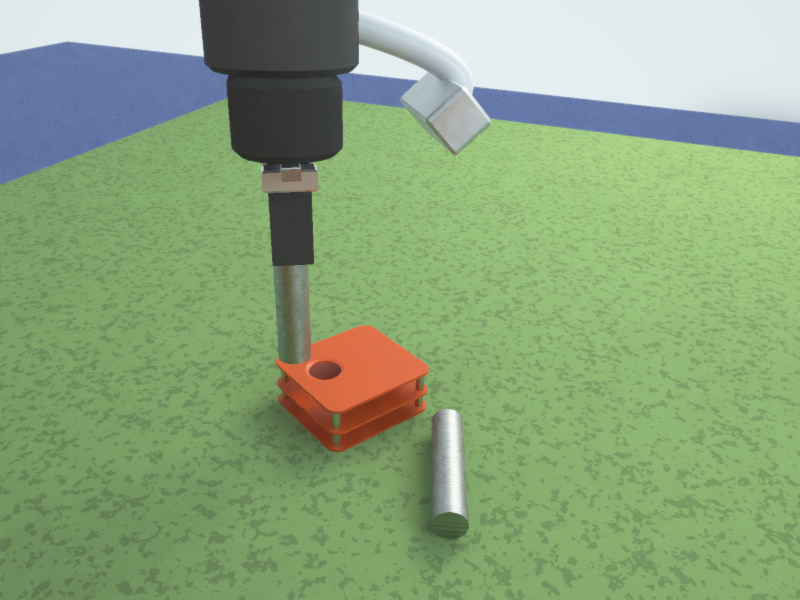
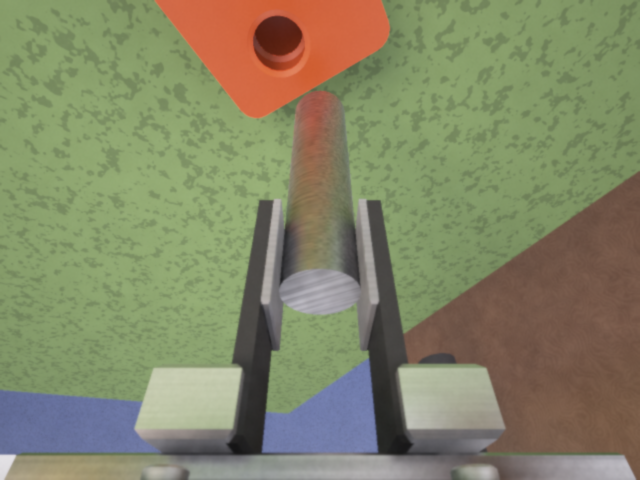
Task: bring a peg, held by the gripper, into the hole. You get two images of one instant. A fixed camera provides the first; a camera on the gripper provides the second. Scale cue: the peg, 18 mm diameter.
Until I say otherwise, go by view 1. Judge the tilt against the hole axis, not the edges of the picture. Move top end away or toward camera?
toward
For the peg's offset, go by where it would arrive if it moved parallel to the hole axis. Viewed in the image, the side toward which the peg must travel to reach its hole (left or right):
Right
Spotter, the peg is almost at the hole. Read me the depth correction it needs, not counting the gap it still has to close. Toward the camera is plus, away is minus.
-14.1 mm
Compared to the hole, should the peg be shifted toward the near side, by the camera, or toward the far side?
Toward the far side, 14.1 mm.
